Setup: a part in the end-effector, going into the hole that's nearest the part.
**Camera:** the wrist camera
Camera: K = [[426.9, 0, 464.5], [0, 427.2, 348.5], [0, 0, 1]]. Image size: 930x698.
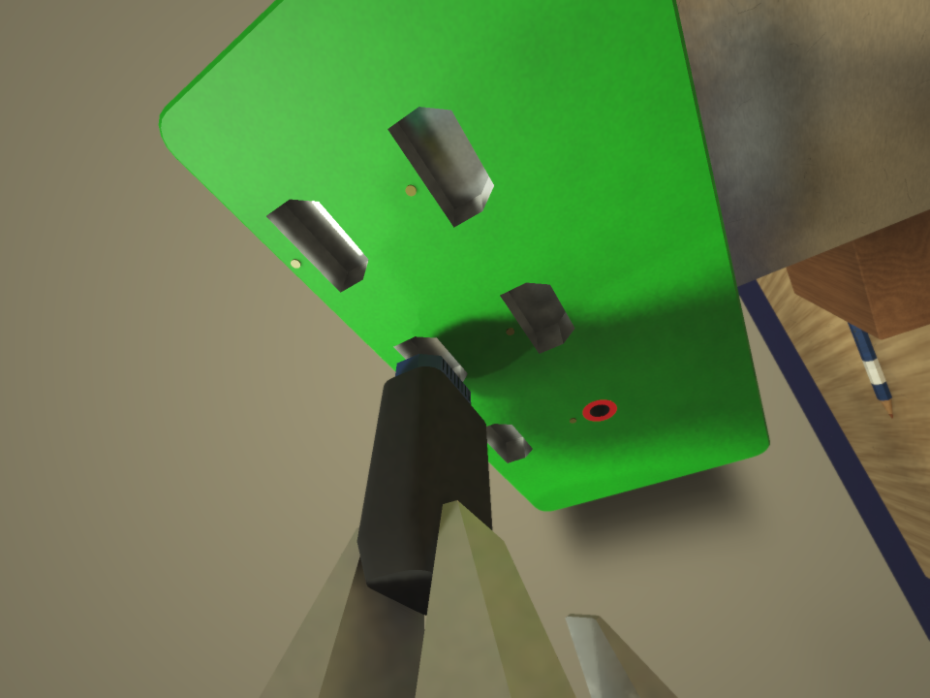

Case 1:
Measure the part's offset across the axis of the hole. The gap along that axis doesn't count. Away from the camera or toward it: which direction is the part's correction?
Away from the camera.
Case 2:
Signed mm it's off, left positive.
-1 mm
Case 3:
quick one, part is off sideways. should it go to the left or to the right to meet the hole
to the left
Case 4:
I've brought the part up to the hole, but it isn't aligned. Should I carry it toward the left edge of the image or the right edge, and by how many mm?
The left edge, 1 mm
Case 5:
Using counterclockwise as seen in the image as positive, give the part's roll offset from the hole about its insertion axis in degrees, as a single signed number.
-2
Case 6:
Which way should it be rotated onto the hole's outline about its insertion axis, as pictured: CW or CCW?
CCW
